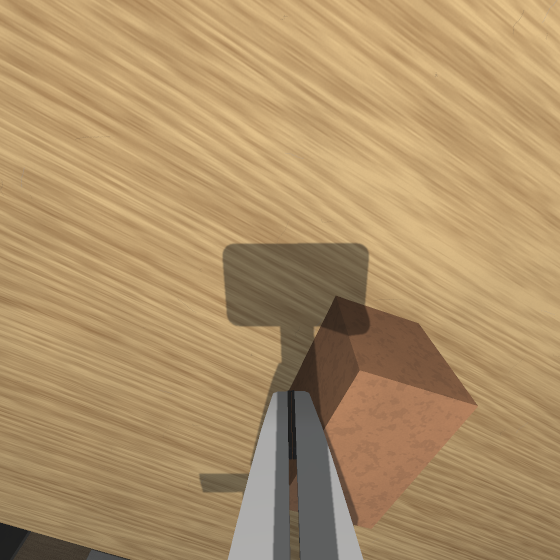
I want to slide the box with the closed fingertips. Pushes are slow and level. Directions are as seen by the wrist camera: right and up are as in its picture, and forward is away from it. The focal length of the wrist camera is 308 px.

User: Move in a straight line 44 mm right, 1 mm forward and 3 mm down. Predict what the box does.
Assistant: It slides, and turns clockwise by about 30° (seen from above).

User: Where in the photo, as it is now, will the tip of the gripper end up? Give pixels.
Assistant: (394, 402)

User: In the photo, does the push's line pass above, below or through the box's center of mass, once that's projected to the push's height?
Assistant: Above it

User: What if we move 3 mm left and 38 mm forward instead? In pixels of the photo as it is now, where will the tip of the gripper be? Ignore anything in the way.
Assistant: (283, 369)

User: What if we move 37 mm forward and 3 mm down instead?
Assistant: (288, 376)
